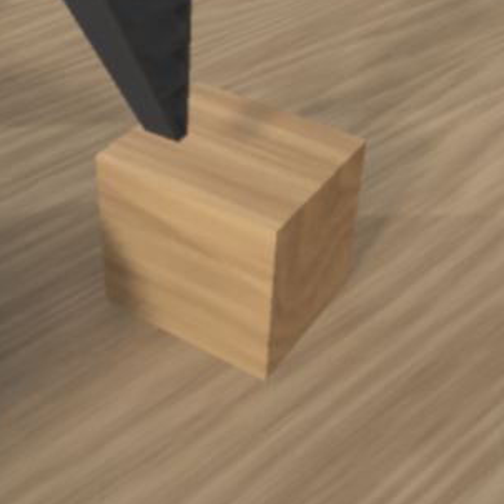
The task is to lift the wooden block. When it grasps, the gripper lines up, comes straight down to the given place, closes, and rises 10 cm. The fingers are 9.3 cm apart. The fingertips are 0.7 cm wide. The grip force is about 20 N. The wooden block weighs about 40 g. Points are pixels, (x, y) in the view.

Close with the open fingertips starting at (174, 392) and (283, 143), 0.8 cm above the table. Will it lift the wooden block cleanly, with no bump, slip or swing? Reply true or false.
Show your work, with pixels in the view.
Way in: clear.
The fingers overlap it by 3.3 cm from their tips.
Width at the pads: 4.0 cm
Once gripped, the pads press on it about 15° from head-on.
Weight: about 40 g
Center of mass: (230, 223), 0.1 cm horizontally from the middle of where it's gripped
The pads can hold that.
Answer: true
